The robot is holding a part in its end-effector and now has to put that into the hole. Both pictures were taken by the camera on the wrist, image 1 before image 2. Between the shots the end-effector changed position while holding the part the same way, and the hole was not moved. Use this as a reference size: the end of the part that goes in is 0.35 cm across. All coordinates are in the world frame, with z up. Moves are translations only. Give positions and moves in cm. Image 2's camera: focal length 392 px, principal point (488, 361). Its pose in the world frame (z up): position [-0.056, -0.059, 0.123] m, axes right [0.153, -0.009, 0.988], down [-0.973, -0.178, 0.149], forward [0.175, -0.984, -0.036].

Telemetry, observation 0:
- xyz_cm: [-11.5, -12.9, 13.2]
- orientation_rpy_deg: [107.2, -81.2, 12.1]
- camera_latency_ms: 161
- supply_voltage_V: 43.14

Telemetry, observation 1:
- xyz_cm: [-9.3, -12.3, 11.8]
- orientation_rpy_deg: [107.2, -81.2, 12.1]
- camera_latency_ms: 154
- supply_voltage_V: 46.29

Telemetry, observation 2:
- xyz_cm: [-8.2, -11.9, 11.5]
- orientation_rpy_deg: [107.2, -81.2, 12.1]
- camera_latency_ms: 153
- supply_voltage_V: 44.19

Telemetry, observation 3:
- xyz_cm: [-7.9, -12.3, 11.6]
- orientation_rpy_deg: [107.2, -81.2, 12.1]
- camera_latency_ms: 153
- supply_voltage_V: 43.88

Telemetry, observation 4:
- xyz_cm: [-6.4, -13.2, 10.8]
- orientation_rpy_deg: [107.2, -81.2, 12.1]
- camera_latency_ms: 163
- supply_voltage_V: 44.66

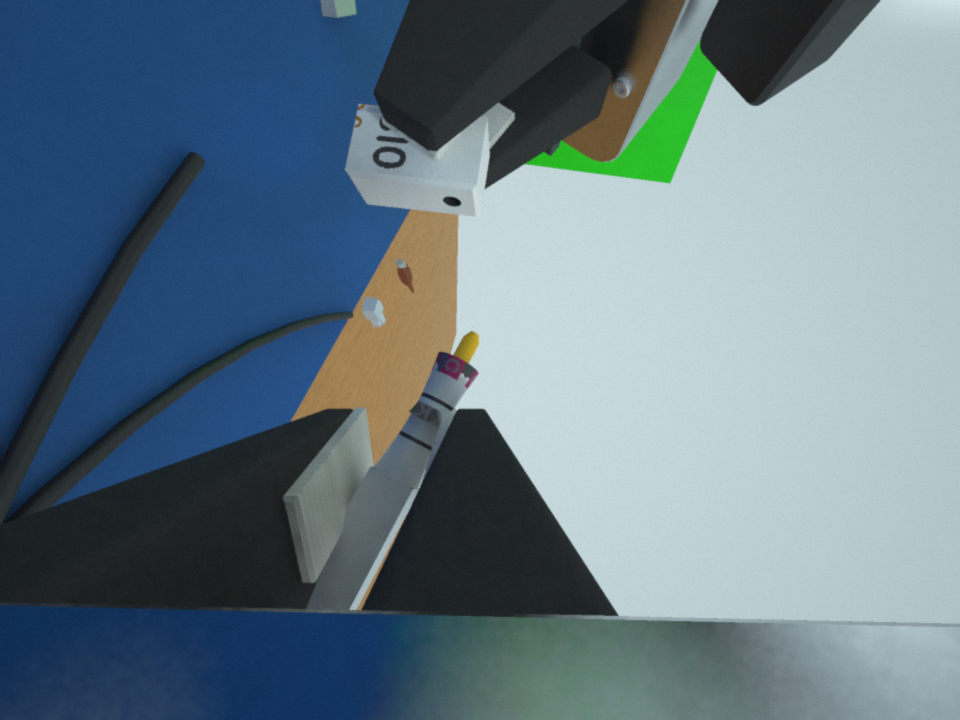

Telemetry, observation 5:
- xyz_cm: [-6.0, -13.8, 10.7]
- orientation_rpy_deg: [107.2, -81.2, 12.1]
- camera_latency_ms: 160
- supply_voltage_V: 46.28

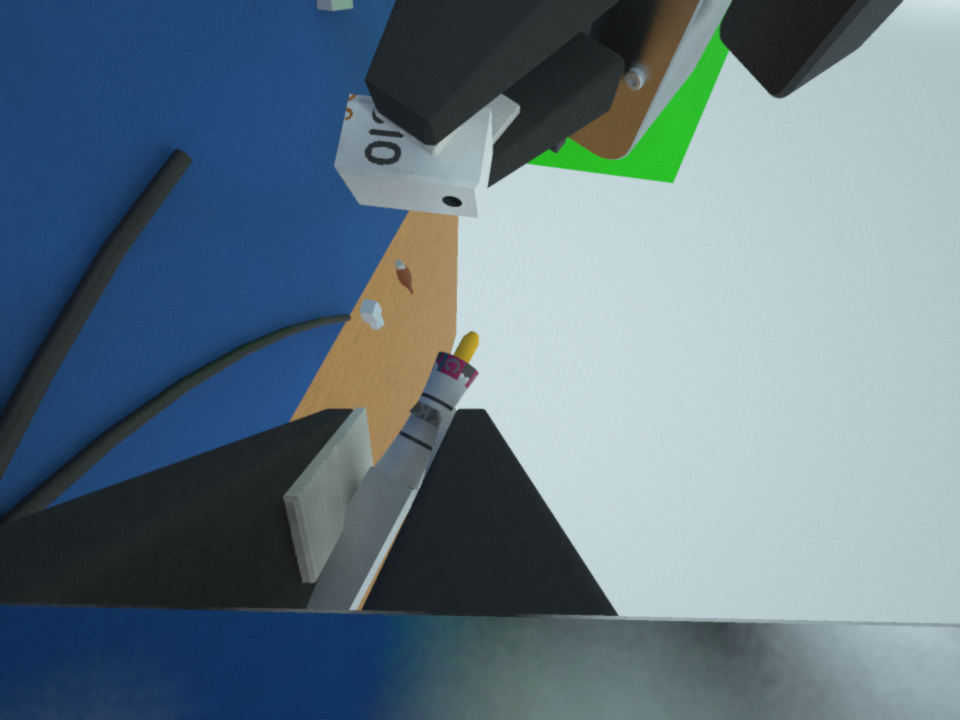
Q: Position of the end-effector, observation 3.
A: [-7.9, -12.3, 11.6]
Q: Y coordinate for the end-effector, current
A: -13.8
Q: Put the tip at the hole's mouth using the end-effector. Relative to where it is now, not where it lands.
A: [2.4, 0.6, -0.8]
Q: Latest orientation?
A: [107.2, -81.2, 12.1]
